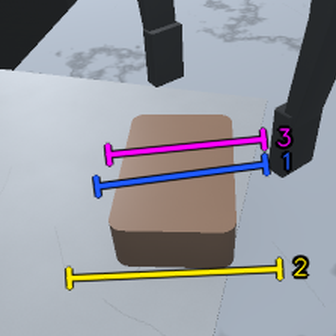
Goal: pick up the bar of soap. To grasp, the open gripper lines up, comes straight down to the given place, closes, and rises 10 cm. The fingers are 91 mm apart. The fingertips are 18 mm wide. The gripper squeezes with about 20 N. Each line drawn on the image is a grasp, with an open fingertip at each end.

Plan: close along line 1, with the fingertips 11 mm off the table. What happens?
It's held firmly, and lifts cleanly.
